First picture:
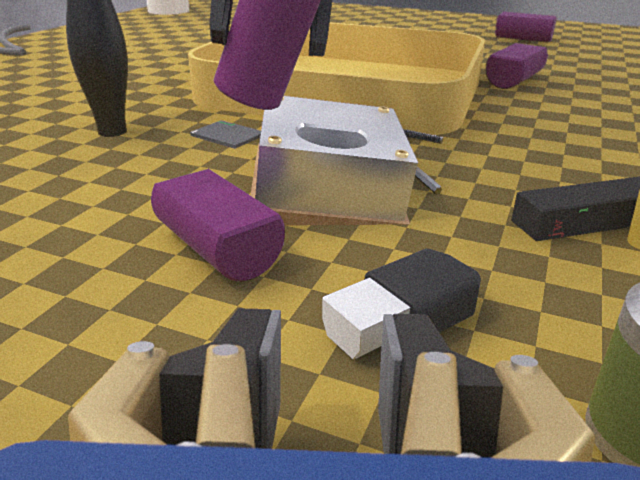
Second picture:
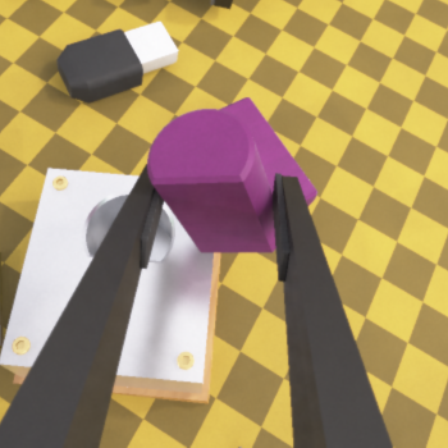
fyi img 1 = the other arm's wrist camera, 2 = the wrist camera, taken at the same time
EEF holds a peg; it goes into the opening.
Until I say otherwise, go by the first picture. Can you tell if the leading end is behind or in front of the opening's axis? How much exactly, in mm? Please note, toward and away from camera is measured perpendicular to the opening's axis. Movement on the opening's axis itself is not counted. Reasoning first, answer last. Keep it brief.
The first picture: leading end at (246, 94), opening at (332, 134)
The second picture: leading end at (238, 230), opening at (129, 232)
Let g be the gap along the axis, d the offset away from the first picture's camera, and s the offset to the right in the first picture
s ≈ -35.4 mm
In the first picture it looks 10.0 mm out along the axis: 0.94 g + 0.34 d + 0.03 s = 10.0
In the second picture it looks -8.8 mm out along the axis: 0.37 g - 0.84 d + 0.38 s = -8.8
Solving: g = 11.9 mm, d = -0.3 mm
=> 0.3 mm in front
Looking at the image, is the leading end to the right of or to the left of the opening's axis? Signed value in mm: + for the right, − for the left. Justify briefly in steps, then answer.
Leading end at (246, 94), opening at (332, 134)
Gap along the axis ≈ 11.7 mm
Pushed straight in, it lands at (244, 123)
Its miss has a component of 88.8 px to the left
Scale that way ≈ 2.51 px/mm
Offset = 88.8 / 2.51 = 35.4 mm
=> -35.4
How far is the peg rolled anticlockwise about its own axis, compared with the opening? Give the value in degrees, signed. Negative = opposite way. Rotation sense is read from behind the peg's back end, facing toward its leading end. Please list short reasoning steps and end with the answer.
Across its leading end, its midline runs from (216, 82) to (276, 106)
Matched to the opening, that would run from (216, 82) to (276, 106)
So it's rolled about 0°
=> 0
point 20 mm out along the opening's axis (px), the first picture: (340, 84)
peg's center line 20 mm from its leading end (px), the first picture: (263, 45)
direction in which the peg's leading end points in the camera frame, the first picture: [-0.38, 0.80, 0.47]
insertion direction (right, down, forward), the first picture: [-0.13, 0.86, 0.50]
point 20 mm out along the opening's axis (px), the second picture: (122, 208)
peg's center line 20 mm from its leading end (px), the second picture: (224, 203)
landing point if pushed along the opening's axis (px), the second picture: (236, 243)
